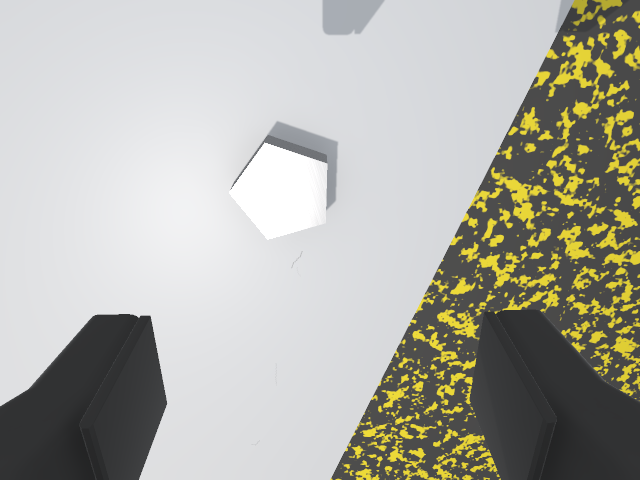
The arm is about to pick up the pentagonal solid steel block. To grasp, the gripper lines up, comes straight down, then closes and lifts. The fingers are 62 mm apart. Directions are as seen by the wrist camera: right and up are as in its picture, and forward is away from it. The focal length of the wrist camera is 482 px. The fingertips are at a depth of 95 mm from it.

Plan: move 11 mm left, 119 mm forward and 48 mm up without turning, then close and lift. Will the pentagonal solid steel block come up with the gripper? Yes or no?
Yes
